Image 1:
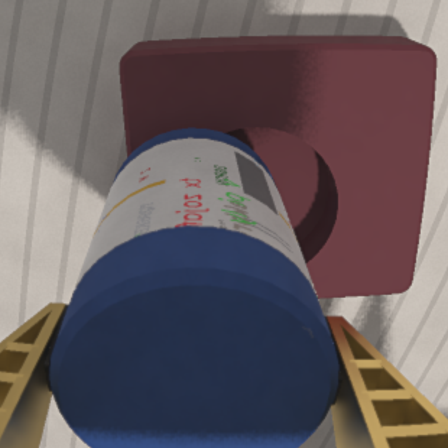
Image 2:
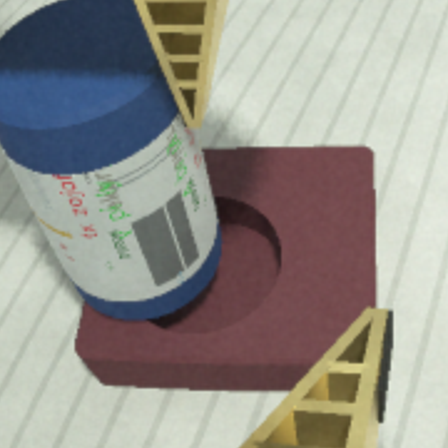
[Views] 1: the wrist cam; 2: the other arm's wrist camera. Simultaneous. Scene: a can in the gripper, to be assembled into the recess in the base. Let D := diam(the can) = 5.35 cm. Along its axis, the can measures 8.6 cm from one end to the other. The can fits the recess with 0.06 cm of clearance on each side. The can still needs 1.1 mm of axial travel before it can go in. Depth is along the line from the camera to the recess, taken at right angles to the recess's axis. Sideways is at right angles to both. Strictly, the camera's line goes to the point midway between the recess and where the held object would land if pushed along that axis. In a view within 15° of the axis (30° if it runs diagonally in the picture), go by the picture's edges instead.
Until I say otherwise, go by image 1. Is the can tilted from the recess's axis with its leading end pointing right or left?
left
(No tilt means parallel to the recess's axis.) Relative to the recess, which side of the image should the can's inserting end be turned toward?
Right
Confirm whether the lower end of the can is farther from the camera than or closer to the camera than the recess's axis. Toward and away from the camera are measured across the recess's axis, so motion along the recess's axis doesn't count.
closer
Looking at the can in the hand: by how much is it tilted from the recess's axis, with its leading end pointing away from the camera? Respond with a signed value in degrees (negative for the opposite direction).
0.9
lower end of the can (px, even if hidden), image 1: (193, 207)
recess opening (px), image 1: (254, 209)
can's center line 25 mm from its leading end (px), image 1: (193, 244)
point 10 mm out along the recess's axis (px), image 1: (256, 223)
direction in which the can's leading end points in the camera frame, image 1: [0.01, -0.39, 0.92]
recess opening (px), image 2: (200, 260)
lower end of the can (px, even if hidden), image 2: (146, 253)
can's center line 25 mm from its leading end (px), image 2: (127, 206)
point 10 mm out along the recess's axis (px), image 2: (194, 243)
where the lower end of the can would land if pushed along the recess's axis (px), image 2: (146, 255)
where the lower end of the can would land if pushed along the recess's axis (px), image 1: (193, 206)
